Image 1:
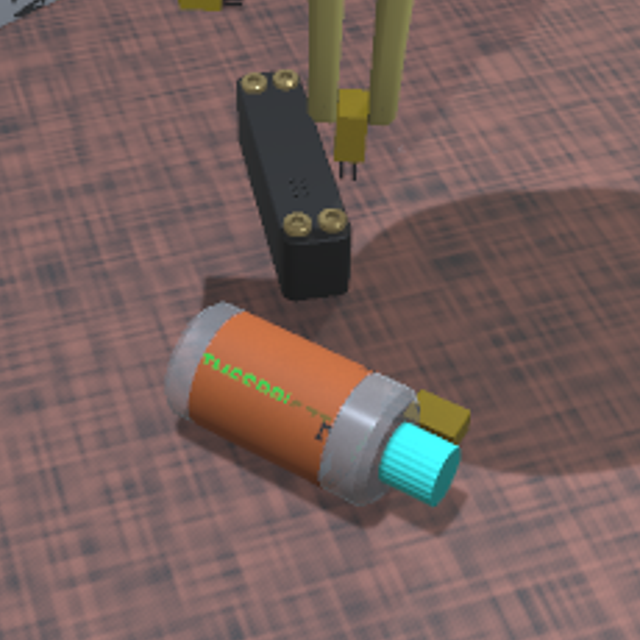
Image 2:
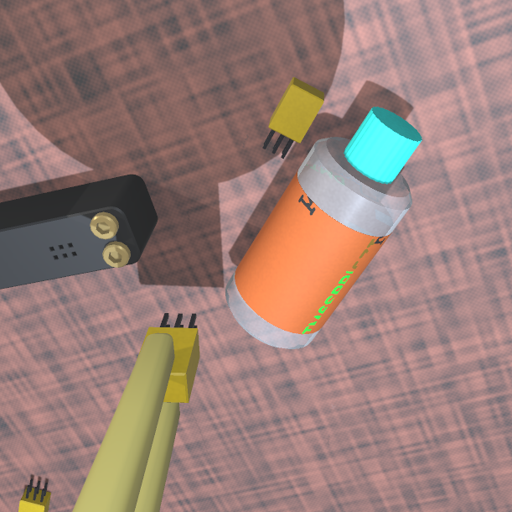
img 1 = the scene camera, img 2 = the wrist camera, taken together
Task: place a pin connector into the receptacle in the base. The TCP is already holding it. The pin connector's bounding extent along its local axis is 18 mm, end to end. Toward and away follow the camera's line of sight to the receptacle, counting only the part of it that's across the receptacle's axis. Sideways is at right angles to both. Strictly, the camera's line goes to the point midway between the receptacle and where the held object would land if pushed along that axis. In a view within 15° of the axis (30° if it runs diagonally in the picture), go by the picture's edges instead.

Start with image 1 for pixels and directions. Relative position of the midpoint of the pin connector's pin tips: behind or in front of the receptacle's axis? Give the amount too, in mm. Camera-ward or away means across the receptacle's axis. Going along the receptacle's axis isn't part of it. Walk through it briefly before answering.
Image 1: tip at (347, 170), receptacle at (299, 187)
Image 2: tip at (181, 320), receptacle at (62, 251)
Let g be the gap along the axis, d the offset away from image 1's camera, and s the offset to the right in image 1
s ≈ 10.5 mm
In image 1 it looks 3.6 mm out along the axis: 0.75 g + 0.67 d - 0.01 s = 3.6
In image 2 it looks 24.7 mm across the axis (right is positive): -0.8 d - 0.61 s = 24.7
Solving: g = 39.7 mm, d = -38.9 mm
Final answer: 38.9 mm in front
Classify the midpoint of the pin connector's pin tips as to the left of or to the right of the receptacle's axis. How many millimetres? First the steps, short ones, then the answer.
Tip at (347, 170), receptacle at (299, 187)
Gap along the axis ≈ 39.9 mm
Pushed straight in, it lands at (342, 307)
Its miss has a component of 45.9 px to the right
Scale that way ≈ 4.38 px/mm
Offset = 45.9 / 4.38 = 10.5 mm
Final answer: 10.5 mm right
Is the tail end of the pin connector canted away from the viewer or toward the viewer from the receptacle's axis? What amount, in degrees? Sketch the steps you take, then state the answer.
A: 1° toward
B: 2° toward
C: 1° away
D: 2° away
If it were straight, the pin connector would be seen about 49° from end-on
It's seen about 47° from end-on
Its tail end leans 49 - 47 = 2° toward the viewer, so its tip points away from the viewer
Final answer: B
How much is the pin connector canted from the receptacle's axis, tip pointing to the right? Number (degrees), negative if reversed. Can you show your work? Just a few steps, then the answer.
Tip at (347, 170)
10 mm back along its center line: (350, 133)
If it were straight, that would be at (349, 132)
The difference has a component of 1.3 px to the right
At about 5.0 px/mm, that's 1.3 / 5.0 = 0.3 mm
Its tail end leans asin(0.3 / 10) = 2° that way, so its tip points to the left
Final answer: -2
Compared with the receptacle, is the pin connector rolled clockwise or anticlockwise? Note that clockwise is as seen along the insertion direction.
clockwise
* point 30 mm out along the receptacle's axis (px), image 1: (300, 88)
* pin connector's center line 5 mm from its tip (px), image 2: (175, 337)
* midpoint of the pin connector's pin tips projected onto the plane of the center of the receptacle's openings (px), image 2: (215, 216)
